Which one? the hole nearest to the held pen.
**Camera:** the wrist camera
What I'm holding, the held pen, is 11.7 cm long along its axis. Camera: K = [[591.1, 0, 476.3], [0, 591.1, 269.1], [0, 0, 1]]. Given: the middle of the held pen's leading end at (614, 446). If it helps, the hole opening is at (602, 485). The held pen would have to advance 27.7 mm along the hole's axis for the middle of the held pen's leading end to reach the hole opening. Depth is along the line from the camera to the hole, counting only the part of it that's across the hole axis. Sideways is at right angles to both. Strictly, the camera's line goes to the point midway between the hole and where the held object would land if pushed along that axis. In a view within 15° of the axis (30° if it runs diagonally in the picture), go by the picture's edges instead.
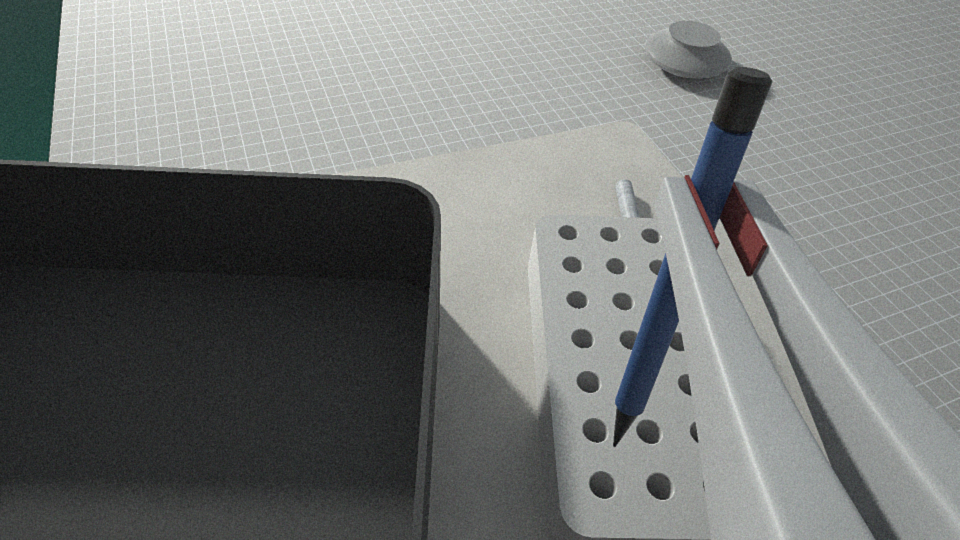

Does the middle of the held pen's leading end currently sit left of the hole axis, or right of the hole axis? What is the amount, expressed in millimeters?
3.0 mm left
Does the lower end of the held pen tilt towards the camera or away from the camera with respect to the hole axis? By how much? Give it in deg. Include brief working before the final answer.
If it were straight, the held pen would be seen about 28° from end-on
It's seen about 42° from end-on
Its top leans 42 - 28 = 14° away from the camera, so its lower end points towards the camera
=> 14 deg towards
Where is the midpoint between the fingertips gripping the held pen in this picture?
(701, 191)
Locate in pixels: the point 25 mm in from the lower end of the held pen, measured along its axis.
(634, 391)
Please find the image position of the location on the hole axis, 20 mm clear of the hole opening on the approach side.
(616, 462)
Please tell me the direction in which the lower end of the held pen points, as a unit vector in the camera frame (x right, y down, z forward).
[-0.10, 0.81, 0.58]
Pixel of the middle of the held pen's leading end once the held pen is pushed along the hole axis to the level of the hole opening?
(595, 479)
